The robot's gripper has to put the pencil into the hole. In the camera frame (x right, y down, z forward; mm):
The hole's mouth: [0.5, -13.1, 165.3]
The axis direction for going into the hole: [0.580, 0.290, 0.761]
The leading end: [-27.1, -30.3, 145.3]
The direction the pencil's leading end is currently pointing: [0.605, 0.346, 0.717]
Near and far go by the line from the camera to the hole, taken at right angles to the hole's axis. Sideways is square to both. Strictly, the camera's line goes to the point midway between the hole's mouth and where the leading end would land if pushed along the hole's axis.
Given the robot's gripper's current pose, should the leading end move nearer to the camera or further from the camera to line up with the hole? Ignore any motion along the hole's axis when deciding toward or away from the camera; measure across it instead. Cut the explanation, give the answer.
nearer
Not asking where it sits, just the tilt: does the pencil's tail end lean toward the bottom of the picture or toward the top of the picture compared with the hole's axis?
up
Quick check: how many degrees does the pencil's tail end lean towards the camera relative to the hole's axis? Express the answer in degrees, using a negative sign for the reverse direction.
-4
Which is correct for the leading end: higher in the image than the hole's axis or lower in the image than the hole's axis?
higher
